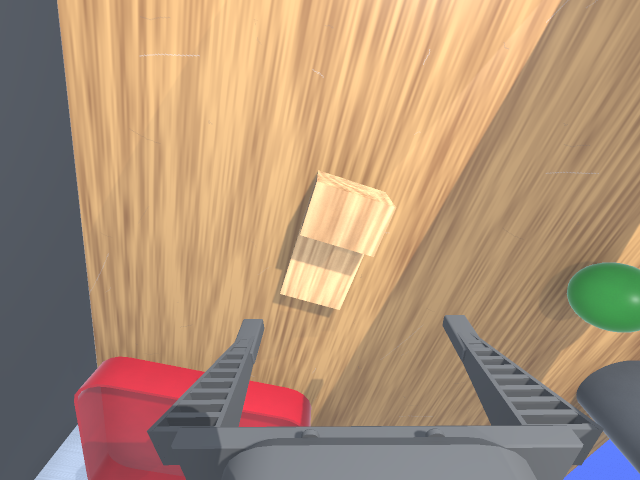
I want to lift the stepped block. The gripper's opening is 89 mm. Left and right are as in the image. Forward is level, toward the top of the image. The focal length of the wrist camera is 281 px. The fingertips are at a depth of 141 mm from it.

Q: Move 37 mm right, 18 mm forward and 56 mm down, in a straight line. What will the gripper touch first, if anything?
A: Nothing

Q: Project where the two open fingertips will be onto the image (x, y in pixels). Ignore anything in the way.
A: [335, 243] and [473, 239]
